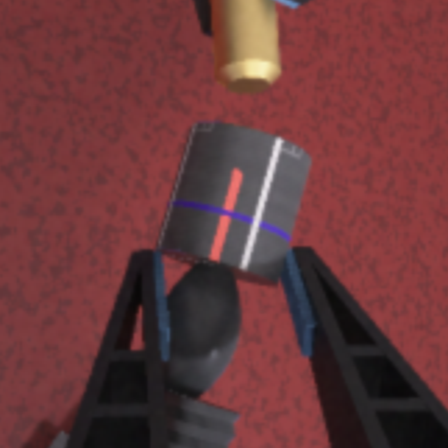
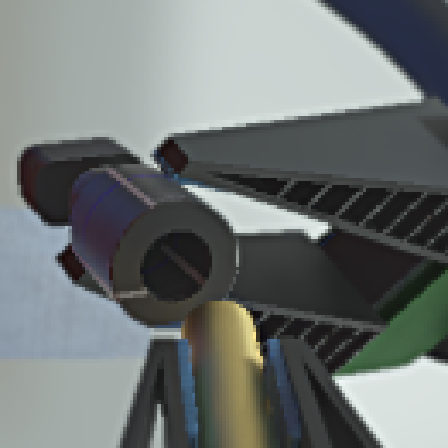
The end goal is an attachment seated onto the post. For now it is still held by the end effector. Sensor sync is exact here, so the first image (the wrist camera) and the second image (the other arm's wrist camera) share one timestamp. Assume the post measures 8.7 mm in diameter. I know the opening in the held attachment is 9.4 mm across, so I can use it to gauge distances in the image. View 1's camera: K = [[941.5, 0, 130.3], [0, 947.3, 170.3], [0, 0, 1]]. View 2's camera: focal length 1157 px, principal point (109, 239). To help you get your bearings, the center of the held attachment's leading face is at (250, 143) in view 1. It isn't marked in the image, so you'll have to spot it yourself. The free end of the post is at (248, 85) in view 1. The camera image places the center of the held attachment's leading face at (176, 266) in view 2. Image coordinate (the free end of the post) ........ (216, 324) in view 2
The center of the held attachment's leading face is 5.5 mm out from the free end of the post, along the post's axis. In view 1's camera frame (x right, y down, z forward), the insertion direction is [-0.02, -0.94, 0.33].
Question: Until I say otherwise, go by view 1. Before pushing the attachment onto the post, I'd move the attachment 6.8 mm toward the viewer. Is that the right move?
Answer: Not yet. Swing the attachment's back end 19° to the right and 6° toward the viewer, pivoting on its leading end. Then make that move, and slide it straight on.
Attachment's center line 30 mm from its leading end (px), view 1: (189, 359)
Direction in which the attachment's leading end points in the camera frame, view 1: [0.29, -0.94, 0.17]
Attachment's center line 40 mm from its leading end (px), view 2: (81, 180)
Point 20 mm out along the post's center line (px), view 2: (204, 246)
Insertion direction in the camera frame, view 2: [0.00, 0.46, -0.89]
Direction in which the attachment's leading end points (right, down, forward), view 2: [0.31, 0.31, -0.90]
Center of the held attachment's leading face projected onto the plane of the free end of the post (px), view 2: (179, 289)
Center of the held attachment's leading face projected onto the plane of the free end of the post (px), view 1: (248, 105)
